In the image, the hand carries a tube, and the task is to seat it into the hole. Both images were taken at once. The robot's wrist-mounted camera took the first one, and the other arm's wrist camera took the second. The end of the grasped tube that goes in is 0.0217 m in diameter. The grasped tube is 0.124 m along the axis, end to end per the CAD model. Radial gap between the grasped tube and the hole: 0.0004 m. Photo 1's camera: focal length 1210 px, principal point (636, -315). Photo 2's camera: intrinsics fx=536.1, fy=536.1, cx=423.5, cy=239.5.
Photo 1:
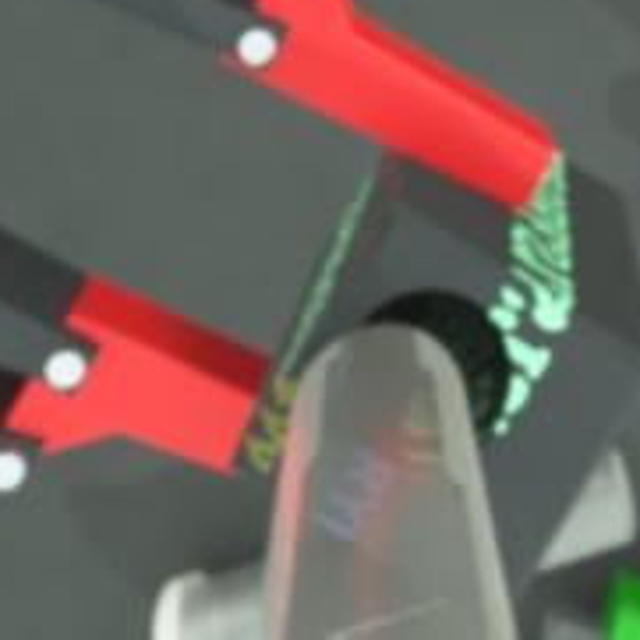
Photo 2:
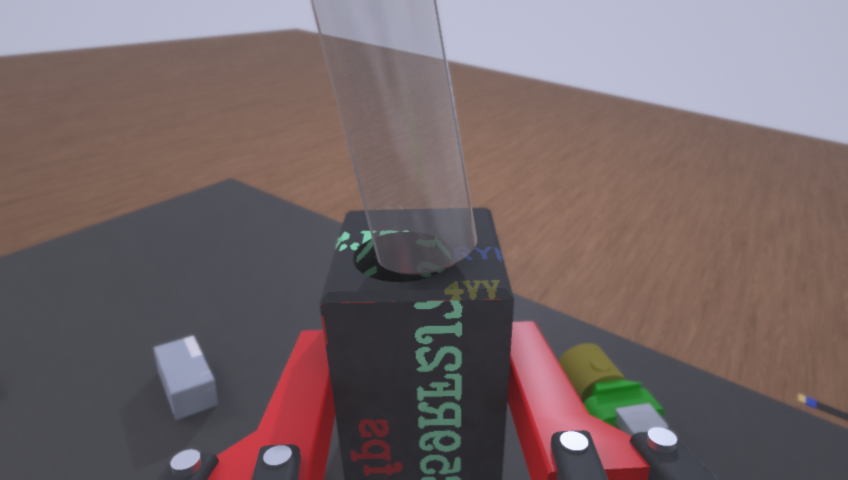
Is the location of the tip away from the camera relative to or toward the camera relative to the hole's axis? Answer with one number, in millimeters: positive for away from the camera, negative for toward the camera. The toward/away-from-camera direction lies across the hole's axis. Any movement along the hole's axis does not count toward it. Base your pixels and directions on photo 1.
+4
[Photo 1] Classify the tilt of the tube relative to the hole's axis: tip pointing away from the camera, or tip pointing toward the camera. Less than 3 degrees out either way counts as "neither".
away
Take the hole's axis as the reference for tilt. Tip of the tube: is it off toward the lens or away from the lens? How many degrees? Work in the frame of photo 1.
Away from the lens, 8°
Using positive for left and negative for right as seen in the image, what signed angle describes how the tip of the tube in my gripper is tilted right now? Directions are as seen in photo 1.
6°
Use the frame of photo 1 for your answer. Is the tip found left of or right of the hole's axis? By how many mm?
left, 5 mm
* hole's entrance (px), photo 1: (426, 378)
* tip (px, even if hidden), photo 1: (378, 414)
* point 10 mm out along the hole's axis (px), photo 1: (419, 419)
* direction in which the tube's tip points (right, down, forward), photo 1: [-0.21, 0.19, 0.96]
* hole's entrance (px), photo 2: (403, 254)
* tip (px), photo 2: (427, 251)
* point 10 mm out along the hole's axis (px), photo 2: (401, 214)
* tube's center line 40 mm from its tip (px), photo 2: (386, 59)
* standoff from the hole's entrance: 3 mm
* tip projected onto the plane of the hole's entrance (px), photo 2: (427, 262)
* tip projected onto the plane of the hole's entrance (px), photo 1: (380, 403)
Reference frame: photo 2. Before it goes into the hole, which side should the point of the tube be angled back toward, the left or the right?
It should be angled back toward the left.
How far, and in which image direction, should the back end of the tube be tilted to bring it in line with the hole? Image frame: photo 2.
9° to the right
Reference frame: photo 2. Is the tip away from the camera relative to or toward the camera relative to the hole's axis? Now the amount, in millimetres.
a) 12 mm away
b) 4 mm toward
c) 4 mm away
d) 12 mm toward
b
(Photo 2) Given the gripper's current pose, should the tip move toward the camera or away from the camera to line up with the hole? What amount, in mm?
away, 4 mm
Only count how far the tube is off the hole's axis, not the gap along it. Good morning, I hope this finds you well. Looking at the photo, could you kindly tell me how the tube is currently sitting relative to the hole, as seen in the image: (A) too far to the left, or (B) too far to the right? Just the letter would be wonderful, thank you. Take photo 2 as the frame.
B
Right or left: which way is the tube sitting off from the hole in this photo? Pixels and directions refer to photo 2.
right
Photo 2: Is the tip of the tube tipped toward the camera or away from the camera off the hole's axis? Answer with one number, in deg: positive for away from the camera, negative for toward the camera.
-3
